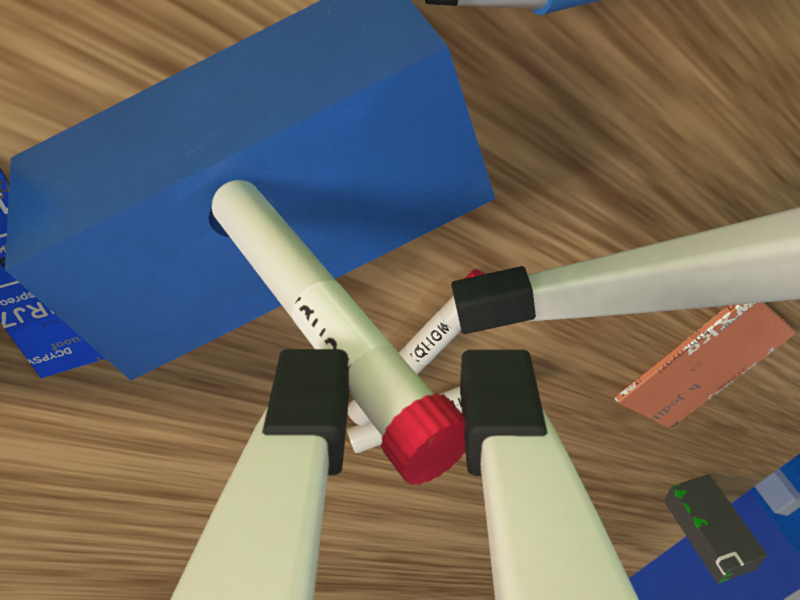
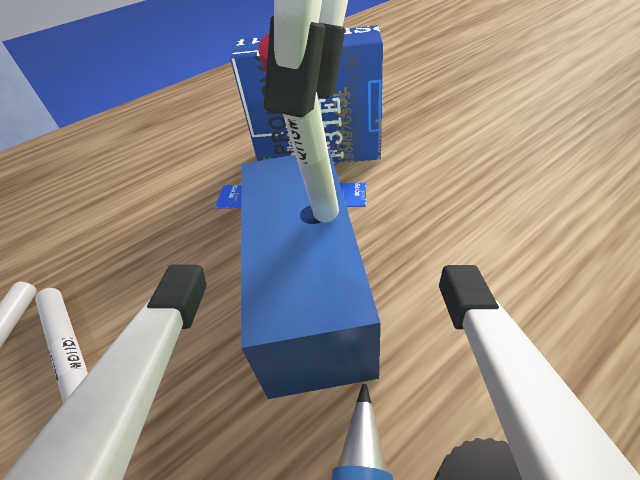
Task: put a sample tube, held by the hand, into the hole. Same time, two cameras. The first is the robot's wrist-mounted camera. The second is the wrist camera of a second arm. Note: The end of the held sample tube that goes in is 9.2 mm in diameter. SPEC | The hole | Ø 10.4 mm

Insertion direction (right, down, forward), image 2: [0.10, 0.68, 0.72]
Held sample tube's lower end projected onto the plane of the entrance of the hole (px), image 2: (326, 214)
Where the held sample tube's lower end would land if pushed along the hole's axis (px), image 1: (232, 196)
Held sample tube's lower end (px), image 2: (326, 212)
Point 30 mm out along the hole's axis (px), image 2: (302, 142)
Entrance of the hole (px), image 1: (236, 216)
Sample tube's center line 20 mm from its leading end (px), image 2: (317, 177)
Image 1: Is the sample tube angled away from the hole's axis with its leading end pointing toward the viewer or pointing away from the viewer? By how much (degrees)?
1 degree toward
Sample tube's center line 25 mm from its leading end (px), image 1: (297, 278)
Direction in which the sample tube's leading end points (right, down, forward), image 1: [-0.55, -0.60, 0.59]
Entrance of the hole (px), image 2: (313, 214)
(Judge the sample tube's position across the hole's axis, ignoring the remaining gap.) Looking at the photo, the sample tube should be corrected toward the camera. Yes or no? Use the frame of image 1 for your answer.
No
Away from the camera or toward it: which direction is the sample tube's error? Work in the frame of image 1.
Toward the camera.
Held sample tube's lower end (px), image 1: (233, 199)
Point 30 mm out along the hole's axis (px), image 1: (268, 326)
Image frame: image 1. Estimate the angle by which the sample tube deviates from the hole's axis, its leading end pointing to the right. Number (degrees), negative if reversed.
-15
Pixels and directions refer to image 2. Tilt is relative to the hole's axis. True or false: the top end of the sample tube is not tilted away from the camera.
True
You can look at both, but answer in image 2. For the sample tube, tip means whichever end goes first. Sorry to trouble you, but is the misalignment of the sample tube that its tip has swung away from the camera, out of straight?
Yes
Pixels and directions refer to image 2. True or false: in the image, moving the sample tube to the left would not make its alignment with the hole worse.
True
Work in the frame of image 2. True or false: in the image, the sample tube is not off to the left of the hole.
True
